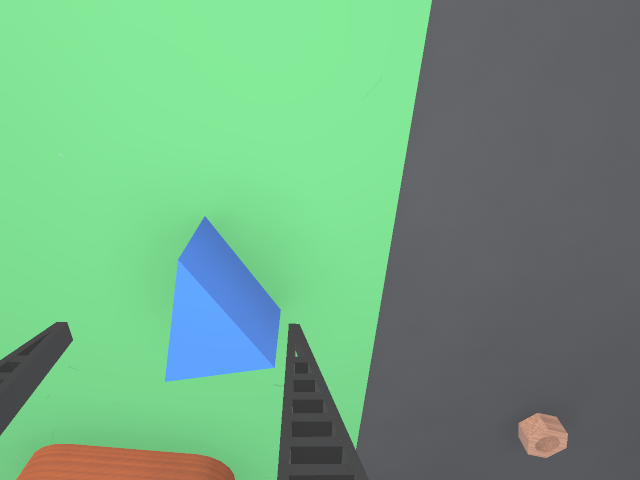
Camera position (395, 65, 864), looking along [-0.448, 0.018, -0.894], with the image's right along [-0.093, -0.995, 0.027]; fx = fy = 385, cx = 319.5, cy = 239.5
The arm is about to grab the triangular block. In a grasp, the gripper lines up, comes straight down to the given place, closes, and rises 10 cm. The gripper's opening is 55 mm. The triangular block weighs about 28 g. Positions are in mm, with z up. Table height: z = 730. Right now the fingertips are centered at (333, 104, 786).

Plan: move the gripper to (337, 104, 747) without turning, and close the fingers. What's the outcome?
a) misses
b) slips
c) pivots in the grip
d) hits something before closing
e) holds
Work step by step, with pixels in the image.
Open fingertips: (131, 245) and (293, 247)
Their height above the table: 17 mm
Way in: clear.
The fingers overlap it by 17 mm from their tips.
Width at the pads: 5 mm
Once gripped, the pads press on it about 25° from head-on.
Weight: about 28 g
Center of mass: (217, 310), 27 mm horizontally from the middle of where it's gripped
The pads can hold that.
Answer: e
